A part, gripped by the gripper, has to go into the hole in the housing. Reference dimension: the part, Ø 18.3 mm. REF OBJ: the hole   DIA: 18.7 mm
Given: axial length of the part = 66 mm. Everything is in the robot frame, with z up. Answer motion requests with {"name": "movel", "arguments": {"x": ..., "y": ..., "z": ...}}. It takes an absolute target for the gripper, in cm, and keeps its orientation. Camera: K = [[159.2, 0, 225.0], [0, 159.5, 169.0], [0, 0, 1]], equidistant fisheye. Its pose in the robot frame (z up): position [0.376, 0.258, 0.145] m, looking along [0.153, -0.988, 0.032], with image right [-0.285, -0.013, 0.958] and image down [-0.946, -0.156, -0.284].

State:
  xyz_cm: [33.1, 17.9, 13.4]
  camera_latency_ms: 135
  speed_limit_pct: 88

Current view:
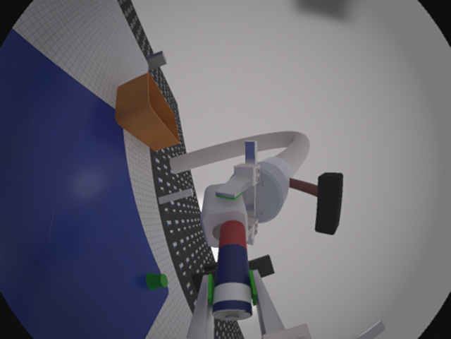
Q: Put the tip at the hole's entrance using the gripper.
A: {"name": "movel", "arguments": {"x": 32.9, "y": 17.6, "z": 12.7}}
